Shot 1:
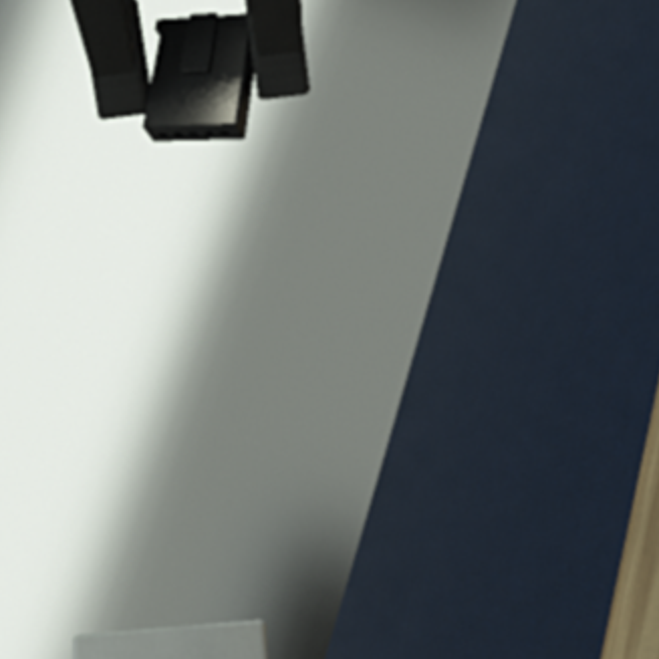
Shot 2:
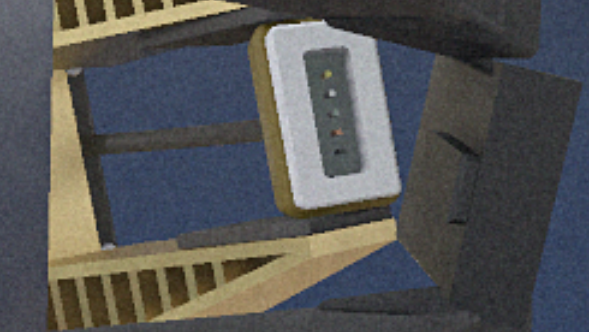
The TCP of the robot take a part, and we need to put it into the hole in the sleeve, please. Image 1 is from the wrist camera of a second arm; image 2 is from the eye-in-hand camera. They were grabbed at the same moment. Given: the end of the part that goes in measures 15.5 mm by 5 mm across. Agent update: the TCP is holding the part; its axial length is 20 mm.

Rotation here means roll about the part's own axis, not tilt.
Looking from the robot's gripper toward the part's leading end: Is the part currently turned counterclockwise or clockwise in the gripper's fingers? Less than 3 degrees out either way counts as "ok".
clockwise
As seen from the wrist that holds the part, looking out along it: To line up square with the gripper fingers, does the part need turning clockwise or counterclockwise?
counterclockwise
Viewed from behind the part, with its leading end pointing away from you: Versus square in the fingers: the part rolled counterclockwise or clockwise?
clockwise
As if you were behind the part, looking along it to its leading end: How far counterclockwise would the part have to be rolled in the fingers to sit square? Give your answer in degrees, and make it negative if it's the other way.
9
